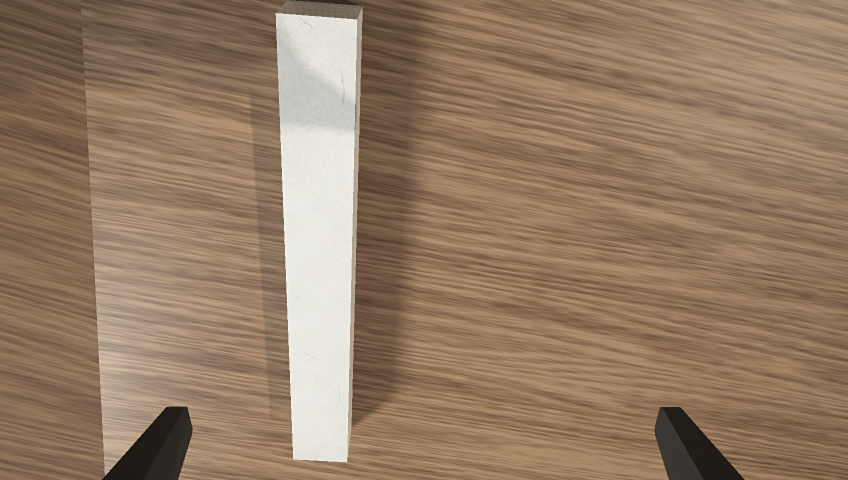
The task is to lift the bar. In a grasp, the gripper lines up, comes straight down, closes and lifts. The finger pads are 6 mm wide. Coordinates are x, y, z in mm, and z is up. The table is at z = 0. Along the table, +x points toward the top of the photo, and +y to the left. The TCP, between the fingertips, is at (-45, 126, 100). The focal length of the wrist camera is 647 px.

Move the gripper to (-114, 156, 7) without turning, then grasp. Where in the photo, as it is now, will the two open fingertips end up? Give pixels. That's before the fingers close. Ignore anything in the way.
(222, 361) and (447, 361)

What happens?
It's held firmly, and lifts cleanly.
